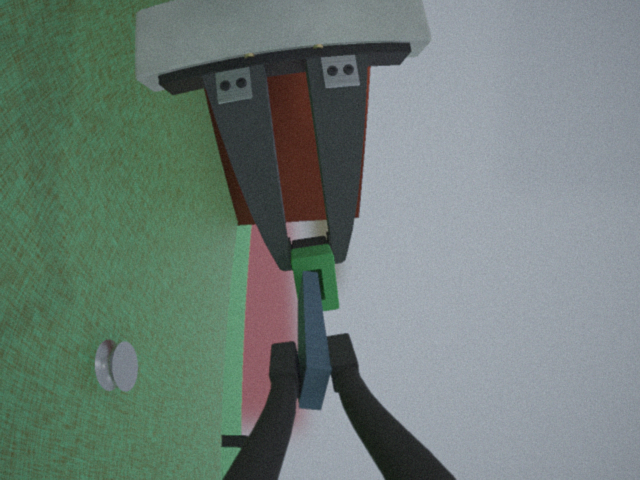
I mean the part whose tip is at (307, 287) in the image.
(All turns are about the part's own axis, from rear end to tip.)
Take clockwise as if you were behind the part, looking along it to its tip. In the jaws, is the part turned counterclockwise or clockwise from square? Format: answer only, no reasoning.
clockwise
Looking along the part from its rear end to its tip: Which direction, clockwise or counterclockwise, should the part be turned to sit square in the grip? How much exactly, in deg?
counterclockwise, 17 deg
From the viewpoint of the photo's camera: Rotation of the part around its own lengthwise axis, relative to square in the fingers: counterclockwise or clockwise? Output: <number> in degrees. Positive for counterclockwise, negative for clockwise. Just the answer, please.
-17
